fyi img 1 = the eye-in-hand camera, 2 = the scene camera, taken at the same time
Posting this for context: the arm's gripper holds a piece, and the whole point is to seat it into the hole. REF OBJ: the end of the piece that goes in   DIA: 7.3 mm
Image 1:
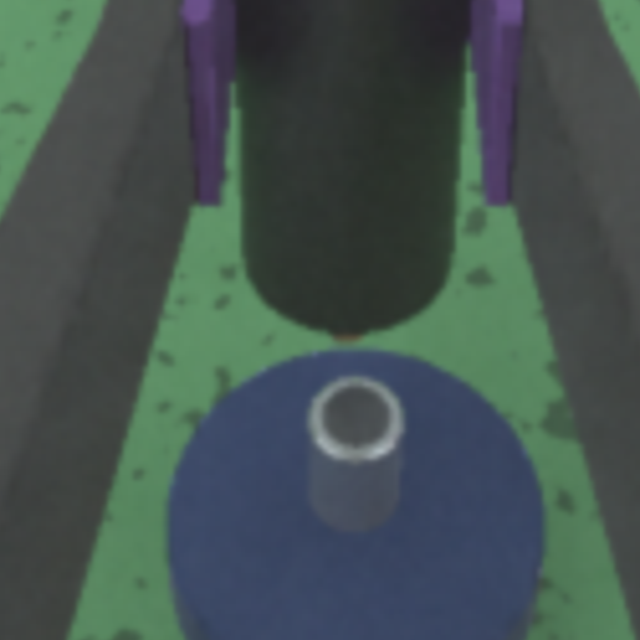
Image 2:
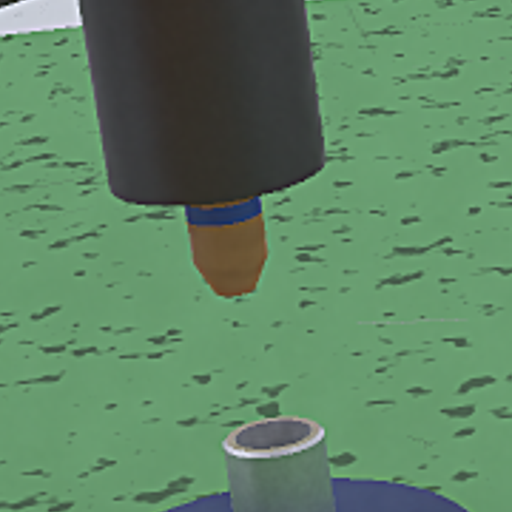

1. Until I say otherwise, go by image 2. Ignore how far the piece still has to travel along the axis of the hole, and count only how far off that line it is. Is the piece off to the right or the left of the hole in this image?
The left
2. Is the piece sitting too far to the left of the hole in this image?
Yes
